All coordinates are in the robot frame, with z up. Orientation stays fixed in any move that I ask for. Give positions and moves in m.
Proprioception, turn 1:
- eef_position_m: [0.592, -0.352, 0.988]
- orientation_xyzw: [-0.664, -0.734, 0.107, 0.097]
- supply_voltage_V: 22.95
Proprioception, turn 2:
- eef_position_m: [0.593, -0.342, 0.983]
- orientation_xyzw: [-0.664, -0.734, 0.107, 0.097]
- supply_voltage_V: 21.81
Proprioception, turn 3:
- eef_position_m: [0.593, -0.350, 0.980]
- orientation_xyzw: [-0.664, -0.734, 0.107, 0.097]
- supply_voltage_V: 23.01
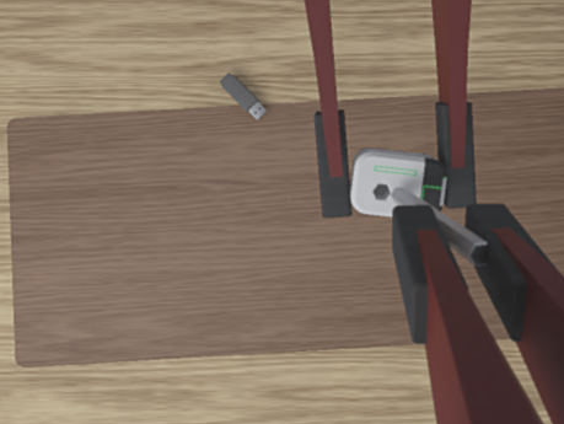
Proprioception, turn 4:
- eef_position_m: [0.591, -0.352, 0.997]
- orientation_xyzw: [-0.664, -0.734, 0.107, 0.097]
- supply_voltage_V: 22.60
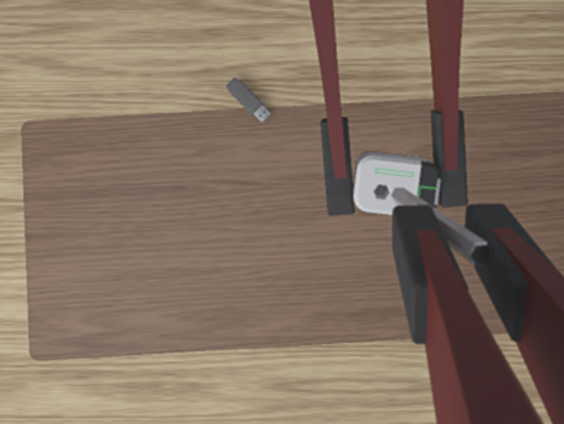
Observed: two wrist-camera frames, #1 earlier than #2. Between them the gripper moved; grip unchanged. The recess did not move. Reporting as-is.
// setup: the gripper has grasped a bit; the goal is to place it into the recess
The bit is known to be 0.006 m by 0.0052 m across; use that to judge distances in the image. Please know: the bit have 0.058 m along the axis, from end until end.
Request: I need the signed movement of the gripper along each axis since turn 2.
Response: [-0.002, -0.010, 0.014]
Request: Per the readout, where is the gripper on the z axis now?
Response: 0.997 m
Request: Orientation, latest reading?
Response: [-0.664, -0.734, 0.107, 0.097]
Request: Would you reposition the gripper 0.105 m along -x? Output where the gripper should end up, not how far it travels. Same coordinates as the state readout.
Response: [0.486, -0.352, 0.997]
